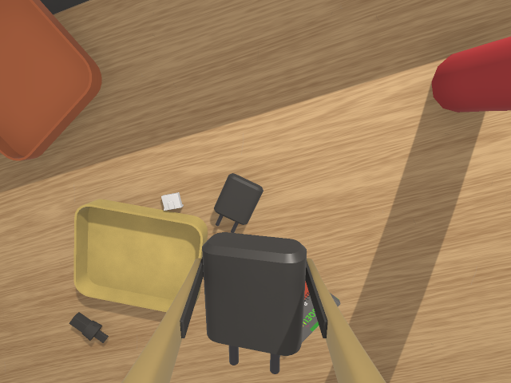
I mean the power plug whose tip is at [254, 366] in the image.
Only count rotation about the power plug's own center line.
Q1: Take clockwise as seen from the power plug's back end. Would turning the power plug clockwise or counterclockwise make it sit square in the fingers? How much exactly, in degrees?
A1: Counterclockwise, 14 degrees
